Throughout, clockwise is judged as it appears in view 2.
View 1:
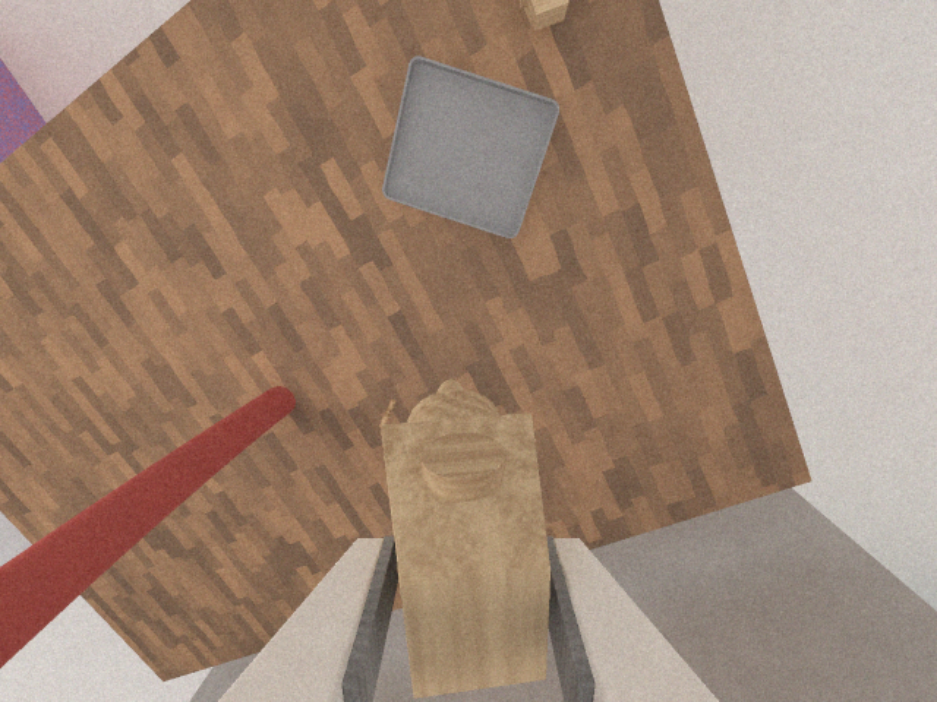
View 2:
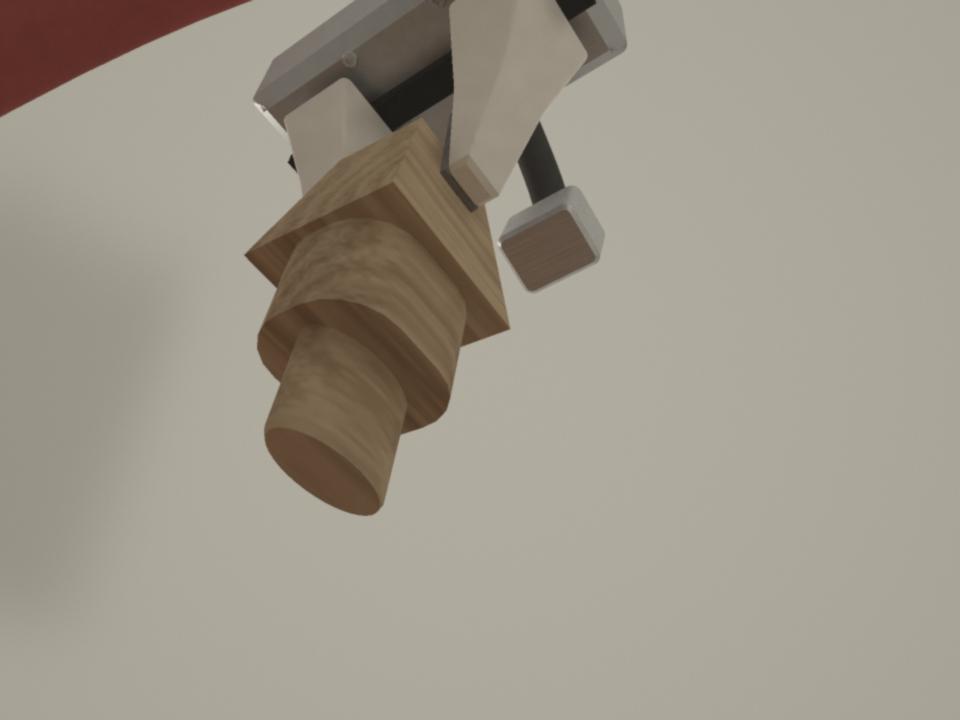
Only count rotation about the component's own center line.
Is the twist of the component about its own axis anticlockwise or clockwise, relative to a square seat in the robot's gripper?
clockwise
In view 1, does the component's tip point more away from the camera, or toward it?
away
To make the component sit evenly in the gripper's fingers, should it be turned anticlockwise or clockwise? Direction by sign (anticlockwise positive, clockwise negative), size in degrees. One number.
2
